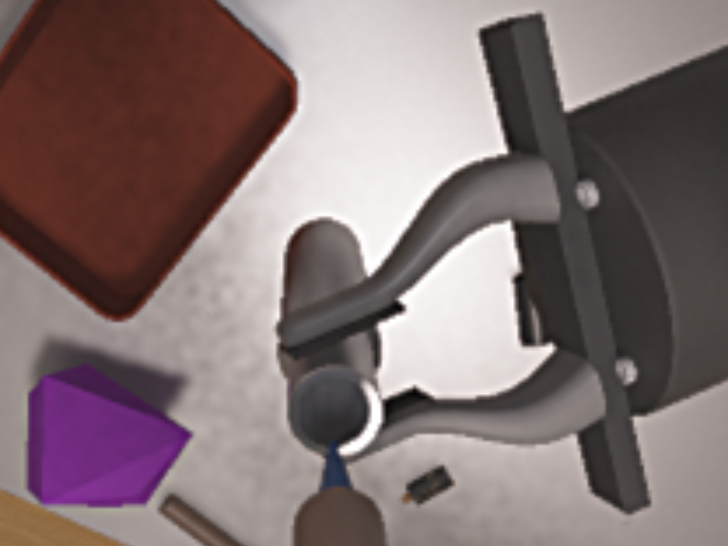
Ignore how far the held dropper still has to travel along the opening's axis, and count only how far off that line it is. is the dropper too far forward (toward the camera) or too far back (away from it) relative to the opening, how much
too far back, 3.9 mm
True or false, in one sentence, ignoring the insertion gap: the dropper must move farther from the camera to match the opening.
False, it must not move farther from the camera.
